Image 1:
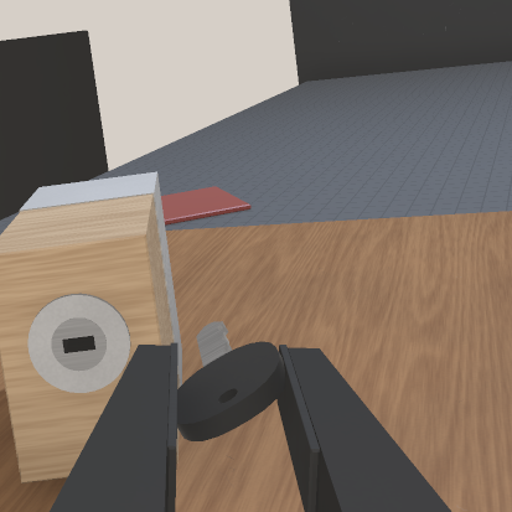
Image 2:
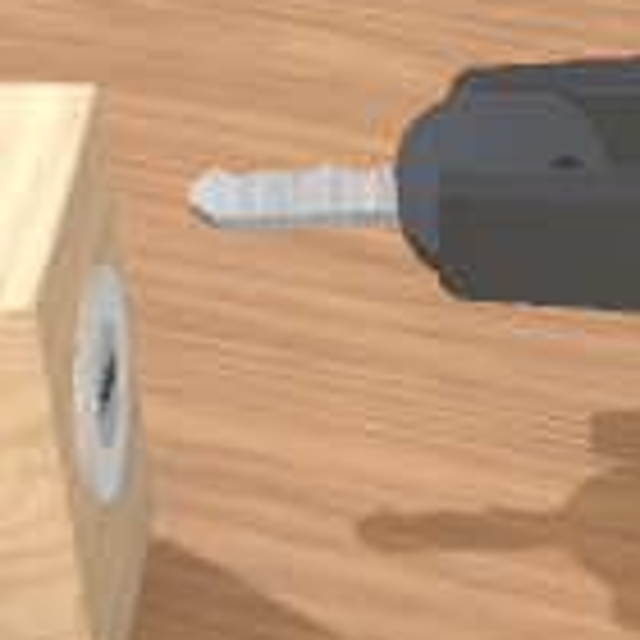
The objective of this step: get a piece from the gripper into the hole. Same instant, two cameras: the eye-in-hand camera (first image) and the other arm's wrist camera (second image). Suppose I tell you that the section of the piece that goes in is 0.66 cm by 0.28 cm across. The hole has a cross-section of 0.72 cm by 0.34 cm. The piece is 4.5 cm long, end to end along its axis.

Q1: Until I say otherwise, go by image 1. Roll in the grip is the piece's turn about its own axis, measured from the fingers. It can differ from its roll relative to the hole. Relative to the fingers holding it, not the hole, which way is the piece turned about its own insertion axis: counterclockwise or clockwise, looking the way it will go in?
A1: Counterclockwise
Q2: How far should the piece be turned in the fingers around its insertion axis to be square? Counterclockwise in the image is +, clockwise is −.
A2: -31.1°
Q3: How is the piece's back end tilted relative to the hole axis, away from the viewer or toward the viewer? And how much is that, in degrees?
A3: toward, 1.5 degrees
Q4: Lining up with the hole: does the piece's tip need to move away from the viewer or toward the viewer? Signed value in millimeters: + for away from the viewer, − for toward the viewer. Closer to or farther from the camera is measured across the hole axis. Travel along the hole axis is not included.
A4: 8.7
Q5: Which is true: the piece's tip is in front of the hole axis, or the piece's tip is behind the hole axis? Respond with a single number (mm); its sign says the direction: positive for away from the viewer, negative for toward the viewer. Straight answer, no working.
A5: -8.7
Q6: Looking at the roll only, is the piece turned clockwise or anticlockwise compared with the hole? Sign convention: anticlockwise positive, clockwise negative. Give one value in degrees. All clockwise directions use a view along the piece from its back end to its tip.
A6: 22.2
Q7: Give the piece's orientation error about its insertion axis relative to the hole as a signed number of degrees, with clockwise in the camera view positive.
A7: -22.2°
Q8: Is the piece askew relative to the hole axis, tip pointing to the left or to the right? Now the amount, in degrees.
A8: left, 3.5 degrees
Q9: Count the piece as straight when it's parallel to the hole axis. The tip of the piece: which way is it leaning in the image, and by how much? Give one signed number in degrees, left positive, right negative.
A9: 3.5°
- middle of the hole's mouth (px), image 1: (79, 344)
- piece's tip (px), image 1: (211, 329)
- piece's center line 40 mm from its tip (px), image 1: (232, 404)
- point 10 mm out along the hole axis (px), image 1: (73, 361)
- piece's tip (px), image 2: (190, 200)
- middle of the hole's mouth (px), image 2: (107, 384)
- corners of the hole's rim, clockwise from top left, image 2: (111, 348), (115, 374), (104, 420), (100, 393)
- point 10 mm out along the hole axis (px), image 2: (208, 384)
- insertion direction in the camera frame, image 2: [-1.00, 0.00, 0.08]
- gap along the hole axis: 4.6 mm
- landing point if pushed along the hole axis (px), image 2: (148, 200)
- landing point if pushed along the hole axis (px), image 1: (210, 322)
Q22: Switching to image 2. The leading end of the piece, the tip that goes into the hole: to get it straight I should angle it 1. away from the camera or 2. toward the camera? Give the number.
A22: 1
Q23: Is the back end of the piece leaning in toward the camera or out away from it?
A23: away
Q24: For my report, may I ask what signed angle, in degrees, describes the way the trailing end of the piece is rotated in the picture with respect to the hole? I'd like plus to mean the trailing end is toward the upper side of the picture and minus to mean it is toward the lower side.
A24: +2.6°
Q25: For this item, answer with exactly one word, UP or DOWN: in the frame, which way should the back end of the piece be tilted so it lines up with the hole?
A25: DOWN
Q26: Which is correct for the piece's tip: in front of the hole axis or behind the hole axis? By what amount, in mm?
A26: behind, 23.8 mm
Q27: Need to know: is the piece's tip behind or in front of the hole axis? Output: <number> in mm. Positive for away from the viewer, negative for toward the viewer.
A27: 23.8
